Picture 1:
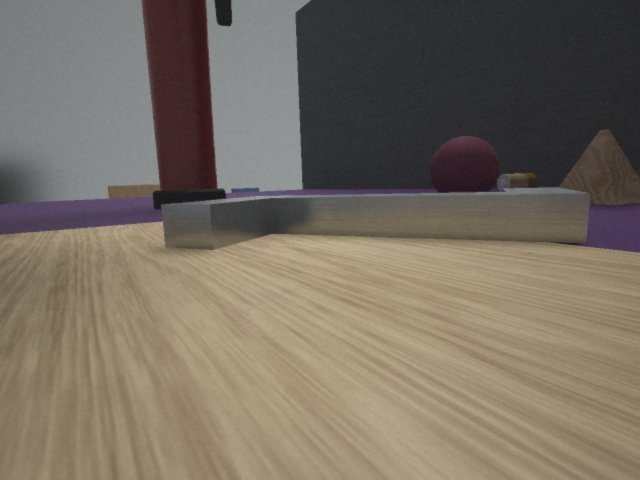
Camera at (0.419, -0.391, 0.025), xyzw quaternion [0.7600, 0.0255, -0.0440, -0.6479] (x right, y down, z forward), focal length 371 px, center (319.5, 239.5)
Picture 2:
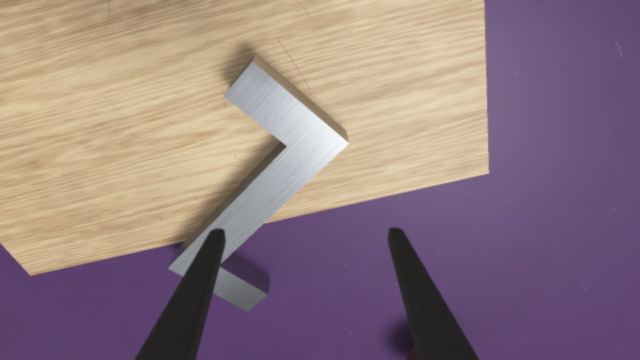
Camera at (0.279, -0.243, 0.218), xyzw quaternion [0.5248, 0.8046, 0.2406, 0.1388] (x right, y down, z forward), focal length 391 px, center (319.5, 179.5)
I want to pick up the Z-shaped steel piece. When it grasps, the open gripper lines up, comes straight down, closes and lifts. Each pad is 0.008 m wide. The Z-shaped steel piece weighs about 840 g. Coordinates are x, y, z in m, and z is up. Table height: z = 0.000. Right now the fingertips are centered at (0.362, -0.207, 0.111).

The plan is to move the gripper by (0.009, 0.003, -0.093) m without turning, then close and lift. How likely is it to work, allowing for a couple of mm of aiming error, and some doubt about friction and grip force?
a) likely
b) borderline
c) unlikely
c

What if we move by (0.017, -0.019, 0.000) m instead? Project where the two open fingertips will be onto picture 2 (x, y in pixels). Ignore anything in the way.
(161, 252) and (321, 251)

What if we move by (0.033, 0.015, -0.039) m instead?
(248, 239) and (367, 238)
